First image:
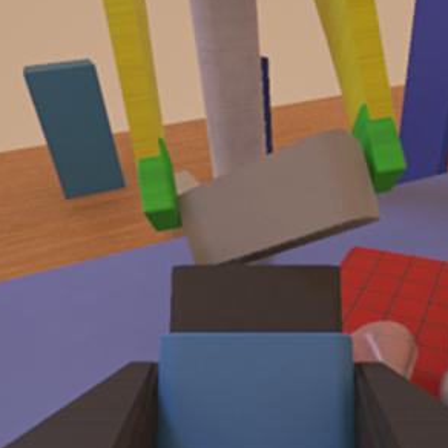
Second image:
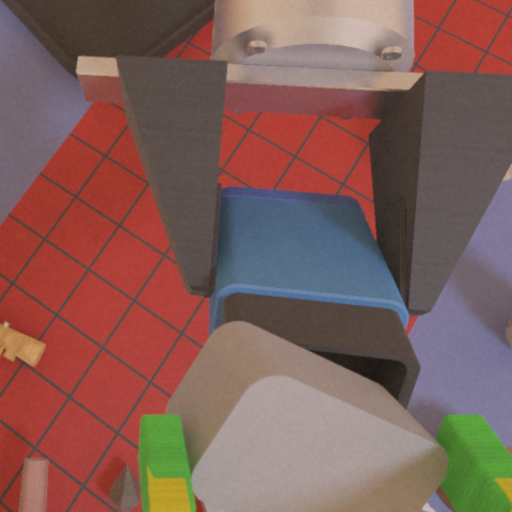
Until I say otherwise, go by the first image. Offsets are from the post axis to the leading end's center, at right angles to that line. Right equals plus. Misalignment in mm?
8.6 mm
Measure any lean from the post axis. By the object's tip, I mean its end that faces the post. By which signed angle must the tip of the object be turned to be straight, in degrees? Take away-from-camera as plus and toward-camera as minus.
-13°
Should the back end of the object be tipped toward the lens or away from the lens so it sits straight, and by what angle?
Away from the lens, 13°
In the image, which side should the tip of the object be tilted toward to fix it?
Left
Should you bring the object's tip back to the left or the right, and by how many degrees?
The left, 16°
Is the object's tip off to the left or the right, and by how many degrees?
The right, 16°
